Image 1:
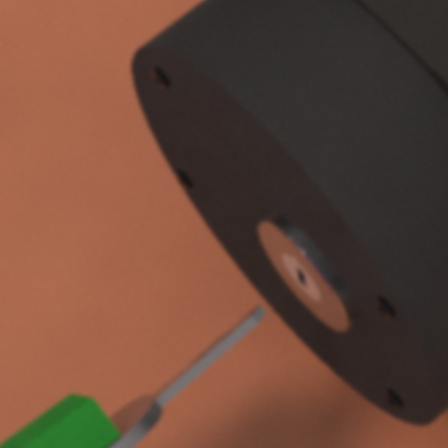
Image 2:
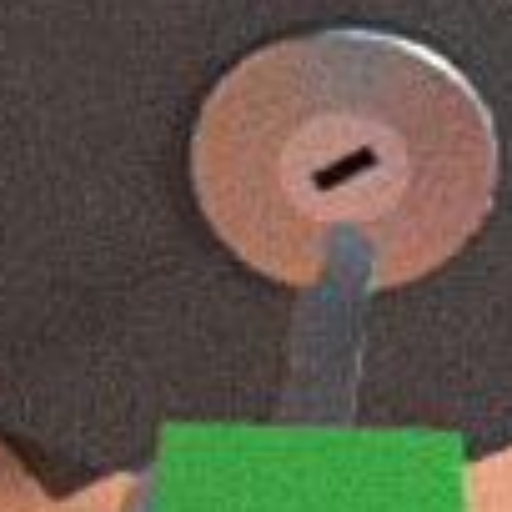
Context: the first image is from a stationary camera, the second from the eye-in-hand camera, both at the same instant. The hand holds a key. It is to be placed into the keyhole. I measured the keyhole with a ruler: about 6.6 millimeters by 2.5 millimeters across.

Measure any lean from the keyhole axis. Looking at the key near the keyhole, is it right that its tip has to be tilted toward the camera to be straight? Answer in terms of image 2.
No
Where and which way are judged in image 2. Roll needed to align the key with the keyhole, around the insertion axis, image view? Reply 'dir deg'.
ccw 33
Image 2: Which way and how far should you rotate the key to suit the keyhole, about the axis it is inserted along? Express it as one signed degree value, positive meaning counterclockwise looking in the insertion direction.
+33°
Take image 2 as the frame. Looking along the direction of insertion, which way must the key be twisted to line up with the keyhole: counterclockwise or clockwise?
counterclockwise
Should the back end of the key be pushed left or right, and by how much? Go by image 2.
Right, 5°
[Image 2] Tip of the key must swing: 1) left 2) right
1
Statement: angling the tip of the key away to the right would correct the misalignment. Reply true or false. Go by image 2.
false
